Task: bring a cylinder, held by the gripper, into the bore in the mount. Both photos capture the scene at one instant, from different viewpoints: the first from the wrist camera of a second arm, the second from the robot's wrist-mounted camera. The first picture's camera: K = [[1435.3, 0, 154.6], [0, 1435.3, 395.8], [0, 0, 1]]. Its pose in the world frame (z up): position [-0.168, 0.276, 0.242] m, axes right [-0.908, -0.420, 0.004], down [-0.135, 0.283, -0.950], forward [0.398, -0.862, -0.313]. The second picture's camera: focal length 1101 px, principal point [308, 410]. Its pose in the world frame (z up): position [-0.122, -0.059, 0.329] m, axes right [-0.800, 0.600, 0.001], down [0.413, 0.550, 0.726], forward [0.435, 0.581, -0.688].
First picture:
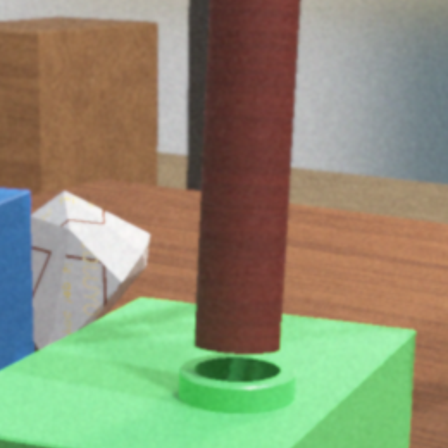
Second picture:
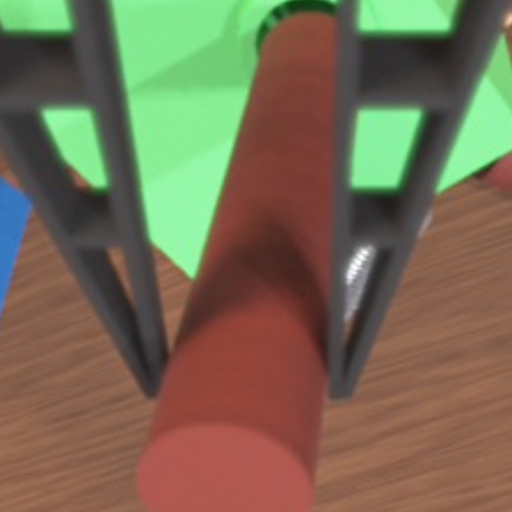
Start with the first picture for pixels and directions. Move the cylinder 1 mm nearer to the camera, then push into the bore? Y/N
No. That move goes the wrong way. Swing the cylinder's rear end 7° nearer to the camera, pivoting on its tip. Move the cylinder 1 mm further from the camera. Then guide it straight in.

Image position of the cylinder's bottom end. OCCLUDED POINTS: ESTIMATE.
[236, 347]

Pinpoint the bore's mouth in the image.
[237, 369]

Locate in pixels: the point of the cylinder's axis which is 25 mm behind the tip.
[243, 223]

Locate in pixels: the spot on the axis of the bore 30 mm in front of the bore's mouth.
[240, 224]

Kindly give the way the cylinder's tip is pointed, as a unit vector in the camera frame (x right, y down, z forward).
[-0.04, 0.98, 0.19]

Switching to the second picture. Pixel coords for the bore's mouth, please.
[307, 46]

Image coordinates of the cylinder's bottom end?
[311, 64]

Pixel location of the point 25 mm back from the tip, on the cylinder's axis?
[297, 134]

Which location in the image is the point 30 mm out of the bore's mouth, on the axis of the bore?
[308, 145]

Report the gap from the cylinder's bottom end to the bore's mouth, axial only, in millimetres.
5

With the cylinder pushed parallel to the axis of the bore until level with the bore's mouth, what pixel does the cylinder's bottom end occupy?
[311, 49]

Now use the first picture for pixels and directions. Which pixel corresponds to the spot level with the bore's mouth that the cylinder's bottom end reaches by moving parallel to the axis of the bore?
[236, 370]

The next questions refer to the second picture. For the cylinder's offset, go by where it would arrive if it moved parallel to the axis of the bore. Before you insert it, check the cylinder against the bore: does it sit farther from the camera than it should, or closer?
Farther

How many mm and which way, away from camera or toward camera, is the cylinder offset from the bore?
1 mm away from the camera.
